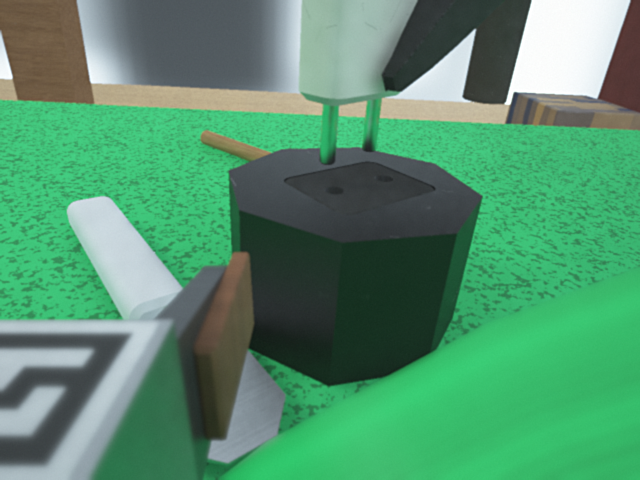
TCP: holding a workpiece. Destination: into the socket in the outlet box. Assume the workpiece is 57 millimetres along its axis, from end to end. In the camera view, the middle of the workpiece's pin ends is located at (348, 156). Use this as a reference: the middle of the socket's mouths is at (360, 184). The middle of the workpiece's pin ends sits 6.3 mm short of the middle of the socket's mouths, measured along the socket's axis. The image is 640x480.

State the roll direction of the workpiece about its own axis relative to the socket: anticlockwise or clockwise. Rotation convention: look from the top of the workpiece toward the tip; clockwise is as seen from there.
anticlockwise
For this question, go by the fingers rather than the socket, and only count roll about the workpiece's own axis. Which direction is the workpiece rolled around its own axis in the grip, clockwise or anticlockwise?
clockwise
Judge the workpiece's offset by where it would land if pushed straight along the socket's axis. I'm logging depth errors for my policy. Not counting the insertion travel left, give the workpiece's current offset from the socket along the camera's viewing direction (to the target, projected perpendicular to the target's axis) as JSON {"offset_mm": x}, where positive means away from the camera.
{"offset_mm": 4.8}
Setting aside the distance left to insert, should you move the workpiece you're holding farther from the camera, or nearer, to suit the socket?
Nearer
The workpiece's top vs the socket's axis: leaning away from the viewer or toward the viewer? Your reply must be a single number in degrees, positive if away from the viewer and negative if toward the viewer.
0
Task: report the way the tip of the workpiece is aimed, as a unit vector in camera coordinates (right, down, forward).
[-0.06, 0.88, 0.47]
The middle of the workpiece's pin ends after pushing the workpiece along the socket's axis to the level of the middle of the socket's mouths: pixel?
(347, 177)
